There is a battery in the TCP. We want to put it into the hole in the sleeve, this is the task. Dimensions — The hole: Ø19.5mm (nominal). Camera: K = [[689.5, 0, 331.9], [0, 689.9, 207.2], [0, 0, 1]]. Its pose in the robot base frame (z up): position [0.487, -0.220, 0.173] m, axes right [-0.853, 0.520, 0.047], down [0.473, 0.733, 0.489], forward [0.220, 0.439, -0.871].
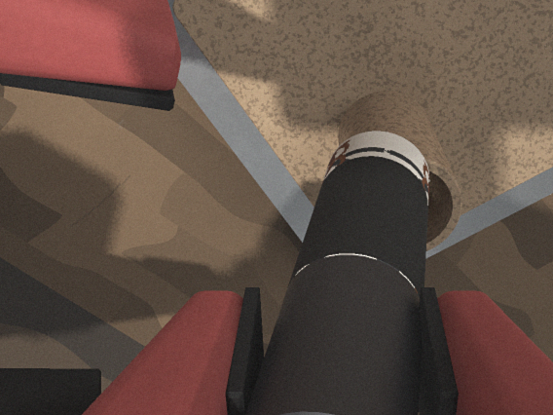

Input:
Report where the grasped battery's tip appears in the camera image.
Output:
(378, 177)
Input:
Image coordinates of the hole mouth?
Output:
(405, 209)
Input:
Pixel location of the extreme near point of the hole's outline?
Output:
(395, 168)
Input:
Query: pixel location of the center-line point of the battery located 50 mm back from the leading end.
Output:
(341, 374)
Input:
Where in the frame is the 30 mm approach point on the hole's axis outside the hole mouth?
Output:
(430, 297)
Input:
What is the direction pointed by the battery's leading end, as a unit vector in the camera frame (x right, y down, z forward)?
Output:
[0.14, -0.50, 0.86]
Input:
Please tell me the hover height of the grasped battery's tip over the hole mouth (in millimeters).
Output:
12.5 mm
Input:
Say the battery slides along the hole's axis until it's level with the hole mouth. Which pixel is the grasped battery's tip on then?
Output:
(371, 148)
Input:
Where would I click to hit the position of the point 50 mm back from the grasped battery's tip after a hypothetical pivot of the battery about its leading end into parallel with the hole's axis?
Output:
(423, 372)
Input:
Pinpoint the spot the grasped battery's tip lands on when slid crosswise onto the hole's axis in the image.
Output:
(414, 242)
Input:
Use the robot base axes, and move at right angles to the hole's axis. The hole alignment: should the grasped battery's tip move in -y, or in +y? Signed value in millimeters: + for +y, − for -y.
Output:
+15.7
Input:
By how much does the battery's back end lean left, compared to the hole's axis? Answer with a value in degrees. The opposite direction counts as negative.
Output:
+11
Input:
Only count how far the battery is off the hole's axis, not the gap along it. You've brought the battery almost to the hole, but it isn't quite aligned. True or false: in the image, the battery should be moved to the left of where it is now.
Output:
False
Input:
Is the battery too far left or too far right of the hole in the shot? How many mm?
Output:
Left, 3.5 mm
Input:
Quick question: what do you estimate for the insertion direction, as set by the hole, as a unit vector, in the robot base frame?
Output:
[0.00, 0.00, -1.00]
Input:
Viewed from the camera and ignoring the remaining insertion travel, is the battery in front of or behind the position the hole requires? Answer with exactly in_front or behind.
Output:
in_front
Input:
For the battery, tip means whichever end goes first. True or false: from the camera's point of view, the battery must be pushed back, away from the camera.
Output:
True
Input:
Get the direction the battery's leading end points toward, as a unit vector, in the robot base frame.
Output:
[-0.17, 0.08, -0.98]
